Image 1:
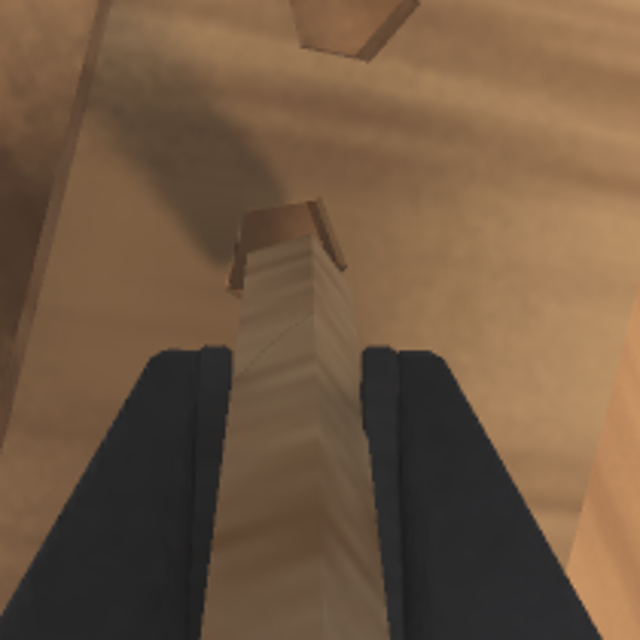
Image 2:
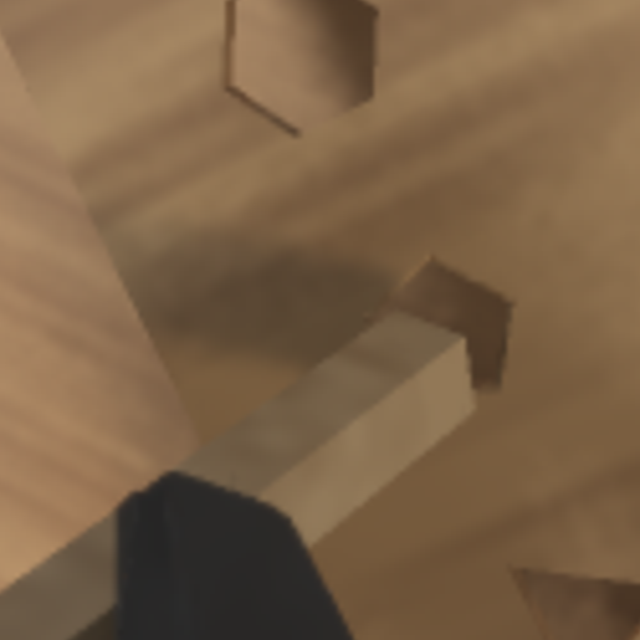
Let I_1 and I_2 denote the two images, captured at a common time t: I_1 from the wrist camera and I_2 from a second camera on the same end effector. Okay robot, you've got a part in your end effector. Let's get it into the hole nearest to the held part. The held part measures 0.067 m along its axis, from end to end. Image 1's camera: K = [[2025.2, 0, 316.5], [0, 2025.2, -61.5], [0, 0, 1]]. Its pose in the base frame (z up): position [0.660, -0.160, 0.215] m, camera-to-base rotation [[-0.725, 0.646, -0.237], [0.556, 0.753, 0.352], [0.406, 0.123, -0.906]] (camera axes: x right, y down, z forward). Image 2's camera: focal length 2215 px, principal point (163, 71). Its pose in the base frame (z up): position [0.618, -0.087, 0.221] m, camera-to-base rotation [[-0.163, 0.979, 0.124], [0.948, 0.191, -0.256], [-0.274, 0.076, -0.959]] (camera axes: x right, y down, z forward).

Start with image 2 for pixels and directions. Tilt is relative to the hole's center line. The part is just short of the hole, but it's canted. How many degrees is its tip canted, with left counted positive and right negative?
-20.1°
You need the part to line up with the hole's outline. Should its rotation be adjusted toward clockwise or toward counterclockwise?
It should be adjusted toward clockwise.
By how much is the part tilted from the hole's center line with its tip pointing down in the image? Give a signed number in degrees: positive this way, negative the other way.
-12.3
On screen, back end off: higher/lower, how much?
Lower, 12.3°
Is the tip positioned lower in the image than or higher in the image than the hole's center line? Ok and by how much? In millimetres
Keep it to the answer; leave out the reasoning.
1 mm lower
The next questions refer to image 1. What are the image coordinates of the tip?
(293, 287)
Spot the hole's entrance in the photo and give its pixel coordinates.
(285, 257)
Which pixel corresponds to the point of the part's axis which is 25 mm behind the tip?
(292, 405)
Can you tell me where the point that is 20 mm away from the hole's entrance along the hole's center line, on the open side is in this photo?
(430, 356)
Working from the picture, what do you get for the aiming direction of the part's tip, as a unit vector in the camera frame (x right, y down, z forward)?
[-0.01, -0.06, 1.00]
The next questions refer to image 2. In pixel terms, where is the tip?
(423, 369)
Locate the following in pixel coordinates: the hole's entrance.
(441, 333)
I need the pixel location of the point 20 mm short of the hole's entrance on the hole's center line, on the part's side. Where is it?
(374, 415)
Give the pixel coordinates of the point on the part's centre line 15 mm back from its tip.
(269, 487)
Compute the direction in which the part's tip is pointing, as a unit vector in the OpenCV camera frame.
[0.58, -0.27, 0.77]
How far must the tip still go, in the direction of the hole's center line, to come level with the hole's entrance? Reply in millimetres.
4 mm
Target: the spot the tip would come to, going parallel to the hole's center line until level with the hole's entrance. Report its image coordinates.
(434, 355)
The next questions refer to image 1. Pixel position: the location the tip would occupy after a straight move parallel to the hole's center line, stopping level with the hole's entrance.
(269, 269)
